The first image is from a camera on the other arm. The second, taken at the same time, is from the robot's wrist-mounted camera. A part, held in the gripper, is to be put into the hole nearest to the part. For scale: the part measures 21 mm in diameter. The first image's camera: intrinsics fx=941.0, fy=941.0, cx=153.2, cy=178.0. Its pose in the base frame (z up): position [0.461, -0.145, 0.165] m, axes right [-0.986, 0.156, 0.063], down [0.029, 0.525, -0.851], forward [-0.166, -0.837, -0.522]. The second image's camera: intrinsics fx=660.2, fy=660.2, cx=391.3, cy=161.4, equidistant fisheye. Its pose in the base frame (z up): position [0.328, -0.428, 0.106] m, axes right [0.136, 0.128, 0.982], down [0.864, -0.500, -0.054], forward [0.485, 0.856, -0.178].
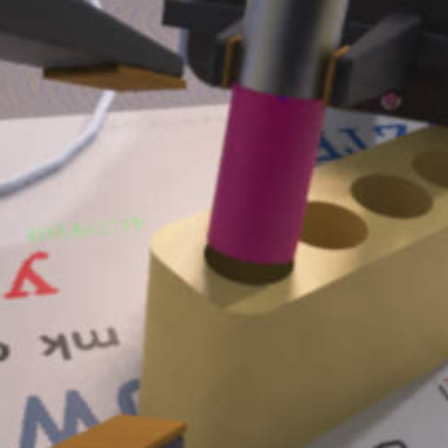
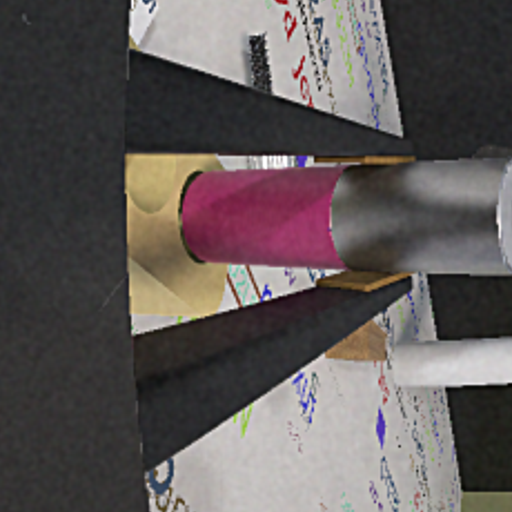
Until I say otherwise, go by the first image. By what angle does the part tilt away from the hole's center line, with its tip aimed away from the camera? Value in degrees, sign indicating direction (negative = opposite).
-15

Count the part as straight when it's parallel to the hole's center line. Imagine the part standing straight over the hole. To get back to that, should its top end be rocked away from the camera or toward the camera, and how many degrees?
Toward the camera, 15 degrees.

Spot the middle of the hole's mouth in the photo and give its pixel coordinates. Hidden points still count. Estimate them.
(249,257)

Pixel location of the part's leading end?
(250,246)

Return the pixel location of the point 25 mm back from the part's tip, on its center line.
(270,143)

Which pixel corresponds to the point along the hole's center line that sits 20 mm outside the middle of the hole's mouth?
(259,184)

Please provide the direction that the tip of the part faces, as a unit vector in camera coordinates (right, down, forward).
[-0.15, 0.95, 0.29]

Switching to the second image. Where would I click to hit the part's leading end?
(212,216)

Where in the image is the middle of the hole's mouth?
(200,217)

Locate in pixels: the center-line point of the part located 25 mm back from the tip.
(303,217)

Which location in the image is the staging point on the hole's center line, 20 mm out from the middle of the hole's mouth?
(282,214)

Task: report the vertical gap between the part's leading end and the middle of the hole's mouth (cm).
0.29

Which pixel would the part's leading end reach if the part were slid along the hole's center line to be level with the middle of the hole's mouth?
(200,217)

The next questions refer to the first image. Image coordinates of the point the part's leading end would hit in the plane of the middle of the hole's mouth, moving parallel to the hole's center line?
(249,257)

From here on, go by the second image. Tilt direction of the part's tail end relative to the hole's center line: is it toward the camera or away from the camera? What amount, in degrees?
15 degrees toward

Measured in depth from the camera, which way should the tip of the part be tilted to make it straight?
Toward the camera

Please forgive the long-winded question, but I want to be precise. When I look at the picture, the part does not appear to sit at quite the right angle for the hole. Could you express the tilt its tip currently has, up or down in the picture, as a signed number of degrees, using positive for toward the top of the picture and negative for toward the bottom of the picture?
+2°
